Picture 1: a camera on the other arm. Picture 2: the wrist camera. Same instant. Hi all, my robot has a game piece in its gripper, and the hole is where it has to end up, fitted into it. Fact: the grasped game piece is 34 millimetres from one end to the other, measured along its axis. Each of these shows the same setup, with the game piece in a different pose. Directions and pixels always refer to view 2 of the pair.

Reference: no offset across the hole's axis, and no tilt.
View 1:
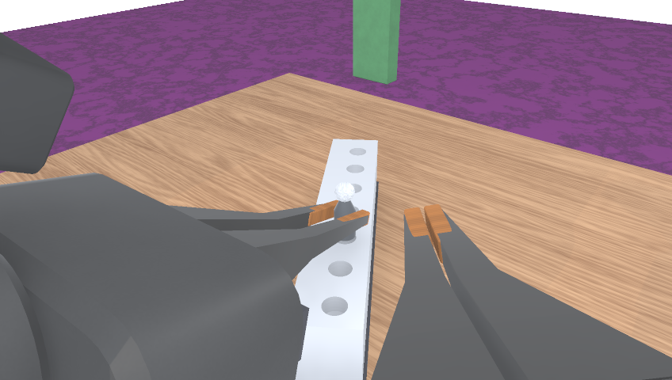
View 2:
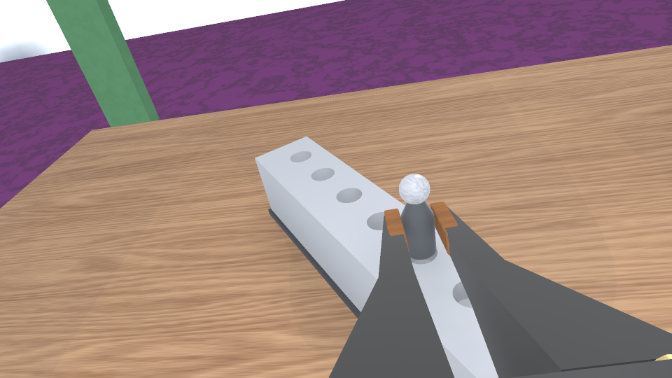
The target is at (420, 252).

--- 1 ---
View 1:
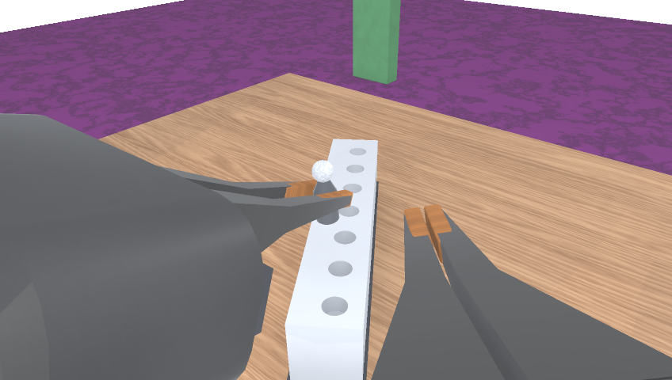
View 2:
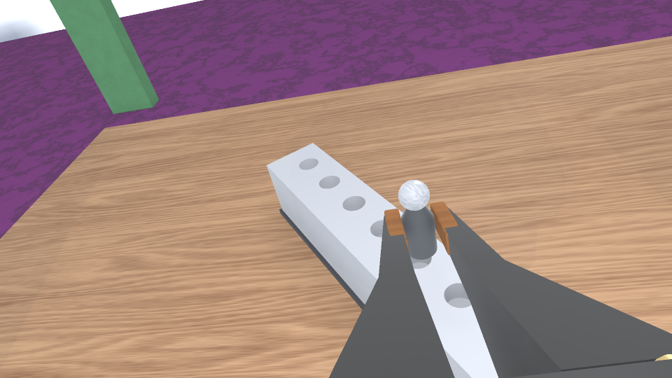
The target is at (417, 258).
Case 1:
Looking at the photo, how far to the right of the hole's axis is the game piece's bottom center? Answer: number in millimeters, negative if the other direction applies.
2.2

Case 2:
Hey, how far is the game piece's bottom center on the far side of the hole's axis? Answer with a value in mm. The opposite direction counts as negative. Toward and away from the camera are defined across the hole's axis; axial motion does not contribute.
-16.7

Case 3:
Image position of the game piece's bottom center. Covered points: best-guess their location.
(421, 248)

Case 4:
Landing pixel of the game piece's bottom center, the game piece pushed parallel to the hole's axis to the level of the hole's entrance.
(426, 286)

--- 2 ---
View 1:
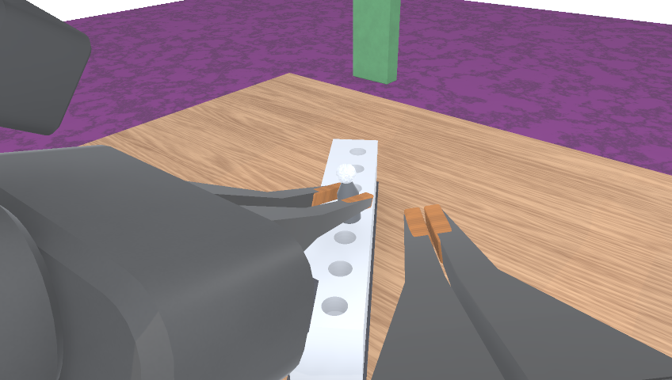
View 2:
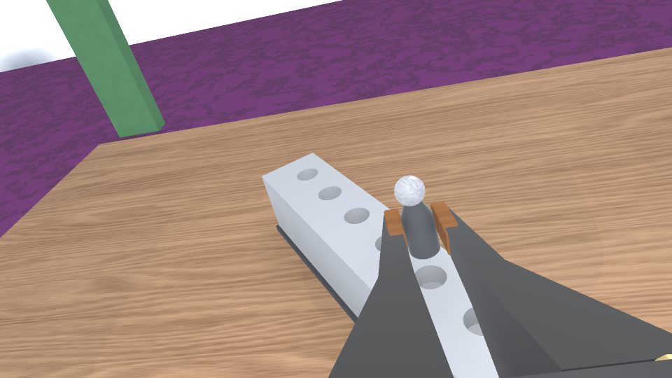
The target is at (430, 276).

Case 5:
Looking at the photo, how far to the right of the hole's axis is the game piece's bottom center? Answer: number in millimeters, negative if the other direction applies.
-0.7

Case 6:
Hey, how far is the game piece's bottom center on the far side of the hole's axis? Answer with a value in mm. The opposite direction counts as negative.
5.7

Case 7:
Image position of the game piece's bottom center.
(424, 248)

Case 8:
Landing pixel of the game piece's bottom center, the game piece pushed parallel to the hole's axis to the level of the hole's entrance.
(427, 266)

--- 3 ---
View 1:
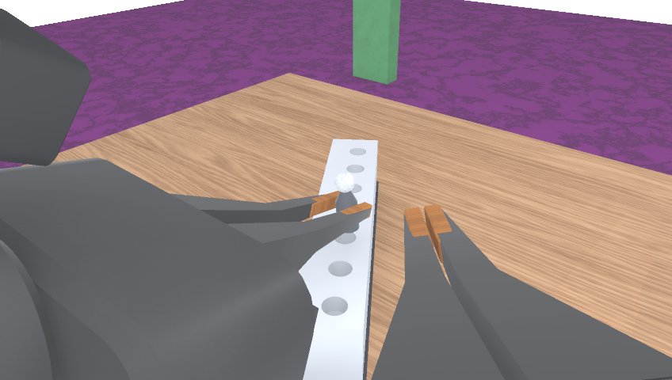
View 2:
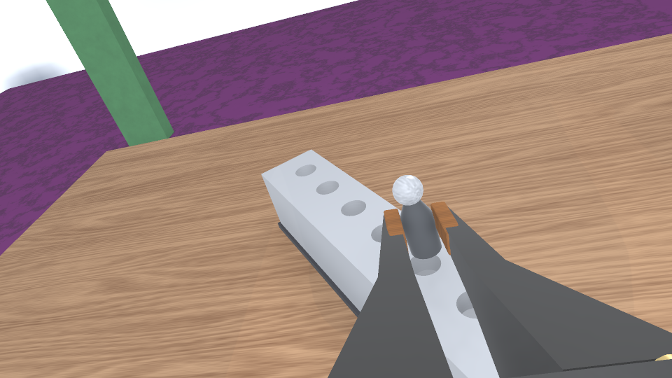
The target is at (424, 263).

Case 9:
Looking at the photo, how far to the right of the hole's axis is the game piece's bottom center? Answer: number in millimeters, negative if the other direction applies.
1.7

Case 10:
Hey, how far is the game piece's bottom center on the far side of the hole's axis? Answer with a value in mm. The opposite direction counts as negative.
1.2

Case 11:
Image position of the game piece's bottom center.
(426, 248)

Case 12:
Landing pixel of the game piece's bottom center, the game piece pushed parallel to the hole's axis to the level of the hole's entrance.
(428, 261)
